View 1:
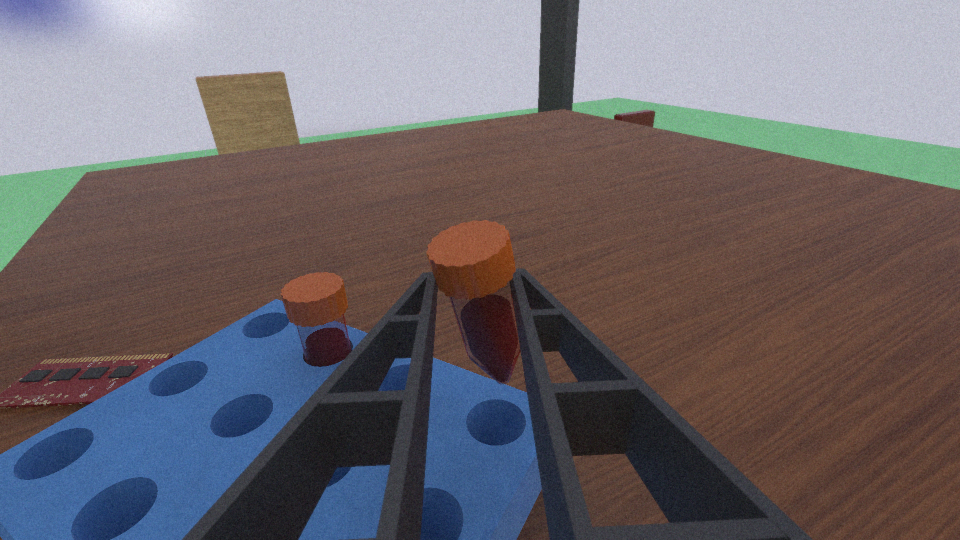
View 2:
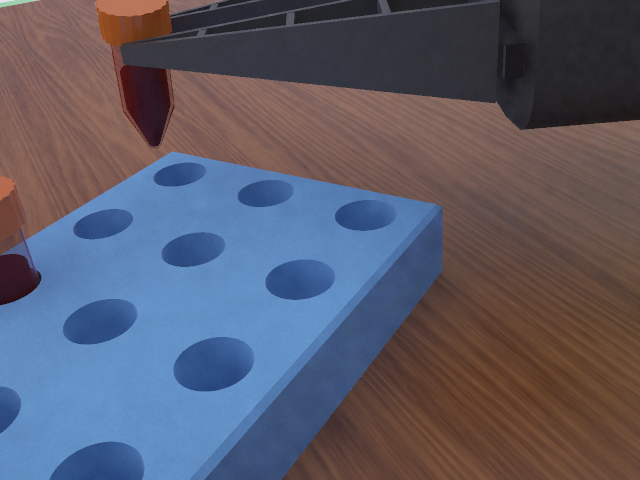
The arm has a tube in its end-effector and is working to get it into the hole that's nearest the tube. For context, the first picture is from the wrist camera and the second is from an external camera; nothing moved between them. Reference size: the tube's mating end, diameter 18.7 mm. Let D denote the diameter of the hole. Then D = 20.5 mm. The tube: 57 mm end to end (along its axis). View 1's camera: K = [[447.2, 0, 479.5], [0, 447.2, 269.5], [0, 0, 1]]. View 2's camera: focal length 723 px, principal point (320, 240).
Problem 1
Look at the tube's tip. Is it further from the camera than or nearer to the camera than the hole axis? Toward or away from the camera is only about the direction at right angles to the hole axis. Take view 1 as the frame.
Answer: Further

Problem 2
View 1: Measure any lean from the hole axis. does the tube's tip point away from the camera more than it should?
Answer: yes

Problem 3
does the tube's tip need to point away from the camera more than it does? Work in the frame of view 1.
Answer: no

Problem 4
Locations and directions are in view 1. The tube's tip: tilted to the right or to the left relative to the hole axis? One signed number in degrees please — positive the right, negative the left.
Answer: 10

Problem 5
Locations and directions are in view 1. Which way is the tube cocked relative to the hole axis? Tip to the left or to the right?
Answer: Right

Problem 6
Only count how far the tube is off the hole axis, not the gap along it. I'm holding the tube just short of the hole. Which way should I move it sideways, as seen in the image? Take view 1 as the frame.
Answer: Left.

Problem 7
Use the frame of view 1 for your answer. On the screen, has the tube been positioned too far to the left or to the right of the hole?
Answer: It has been positioned too far to the right.
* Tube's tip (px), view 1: (503, 379)
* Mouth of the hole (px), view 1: (495, 421)
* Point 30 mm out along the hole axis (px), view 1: (494, 351)
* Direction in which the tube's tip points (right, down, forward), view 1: [0.20, 0.80, 0.56]
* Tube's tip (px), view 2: (155, 145)
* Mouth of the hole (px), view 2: (179, 174)
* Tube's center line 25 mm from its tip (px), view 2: (145, 86)
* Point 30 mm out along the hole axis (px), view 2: (164, 100)
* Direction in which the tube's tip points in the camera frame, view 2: [-0.02, 0.75, 0.67]
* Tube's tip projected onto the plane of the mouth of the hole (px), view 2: (161, 172)
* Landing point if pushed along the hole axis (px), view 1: (503, 403)
